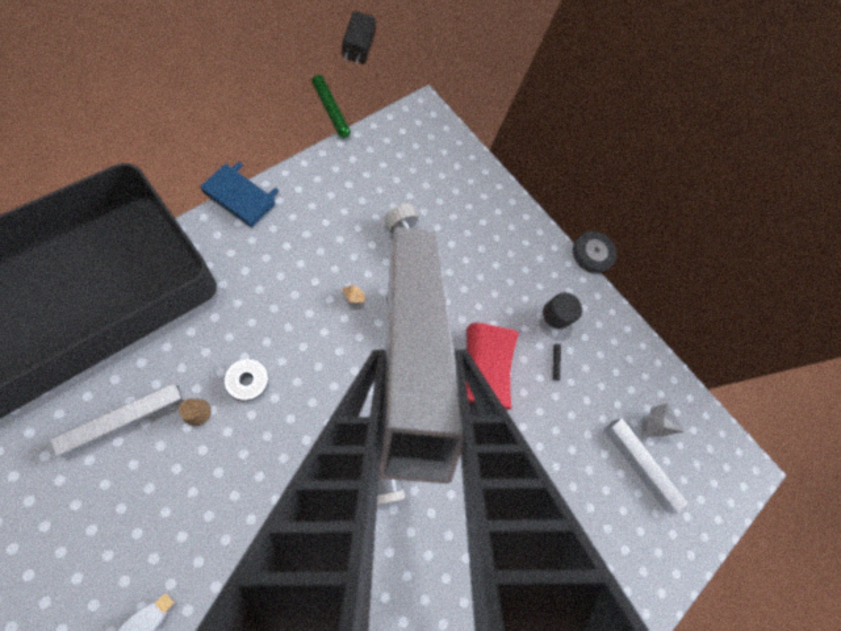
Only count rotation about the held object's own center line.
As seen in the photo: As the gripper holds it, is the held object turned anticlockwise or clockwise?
clockwise
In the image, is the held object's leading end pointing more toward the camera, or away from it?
away
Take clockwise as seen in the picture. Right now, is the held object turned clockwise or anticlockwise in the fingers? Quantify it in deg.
clockwise, 9°
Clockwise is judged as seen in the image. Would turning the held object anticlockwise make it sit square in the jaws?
yes
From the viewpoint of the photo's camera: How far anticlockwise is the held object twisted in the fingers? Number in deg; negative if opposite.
-9
